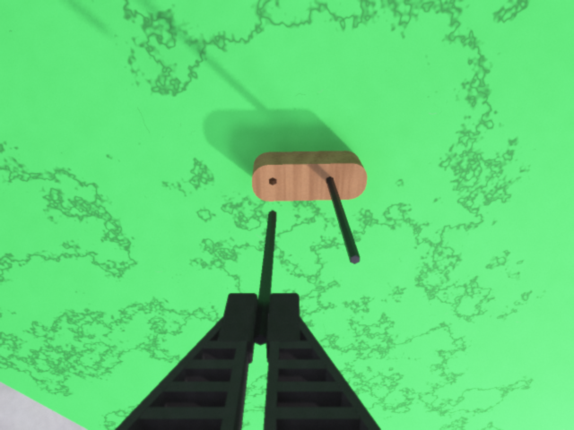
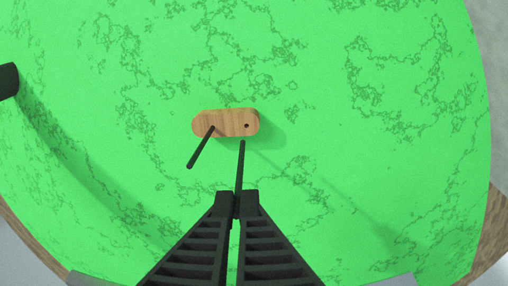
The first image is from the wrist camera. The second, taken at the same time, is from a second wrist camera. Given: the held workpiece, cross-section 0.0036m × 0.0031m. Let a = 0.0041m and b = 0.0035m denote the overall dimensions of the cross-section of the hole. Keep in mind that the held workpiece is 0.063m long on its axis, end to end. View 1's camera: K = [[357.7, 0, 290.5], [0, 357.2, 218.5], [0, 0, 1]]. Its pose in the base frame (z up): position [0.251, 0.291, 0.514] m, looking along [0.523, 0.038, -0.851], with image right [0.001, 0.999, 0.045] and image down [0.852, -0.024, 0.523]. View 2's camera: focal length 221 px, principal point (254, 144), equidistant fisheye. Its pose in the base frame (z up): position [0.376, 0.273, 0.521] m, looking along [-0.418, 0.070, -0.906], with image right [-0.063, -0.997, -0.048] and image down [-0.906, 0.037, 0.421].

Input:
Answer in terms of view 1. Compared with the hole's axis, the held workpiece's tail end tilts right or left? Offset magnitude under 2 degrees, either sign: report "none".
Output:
Left

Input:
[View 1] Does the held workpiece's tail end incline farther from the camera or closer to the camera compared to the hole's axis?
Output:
Closer

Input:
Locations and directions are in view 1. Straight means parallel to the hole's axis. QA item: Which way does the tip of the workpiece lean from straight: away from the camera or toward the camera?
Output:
The tip leans 3° away from the camera.

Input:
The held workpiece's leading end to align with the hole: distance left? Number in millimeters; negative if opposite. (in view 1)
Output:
0.0

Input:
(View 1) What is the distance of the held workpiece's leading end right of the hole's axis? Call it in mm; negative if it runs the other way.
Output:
0.0

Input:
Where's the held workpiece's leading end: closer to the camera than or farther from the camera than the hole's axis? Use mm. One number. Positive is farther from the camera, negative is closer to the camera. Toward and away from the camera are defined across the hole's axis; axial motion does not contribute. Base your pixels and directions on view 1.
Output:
0.0

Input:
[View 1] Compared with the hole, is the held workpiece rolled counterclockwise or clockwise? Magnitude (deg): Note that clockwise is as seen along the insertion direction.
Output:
Can't tell exactly from this view: probably between 14 degrees clockwise and 19 degrees counterclockwise. I'd look again from closer, or from another side.
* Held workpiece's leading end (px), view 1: (272, 214)
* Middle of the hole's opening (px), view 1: (272, 181)
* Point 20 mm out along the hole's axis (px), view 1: (272, 202)
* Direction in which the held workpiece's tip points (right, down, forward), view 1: [0.00, -0.47, 0.88]
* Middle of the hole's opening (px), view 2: (246, 125)
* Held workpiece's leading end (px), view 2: (242, 141)
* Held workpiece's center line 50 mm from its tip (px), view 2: (237, 195)
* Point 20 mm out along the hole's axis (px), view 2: (244, 136)
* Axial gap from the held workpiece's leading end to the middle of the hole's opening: 28.8 mm
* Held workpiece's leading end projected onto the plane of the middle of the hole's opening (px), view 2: (246, 125)
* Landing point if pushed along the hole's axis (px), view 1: (272, 181)
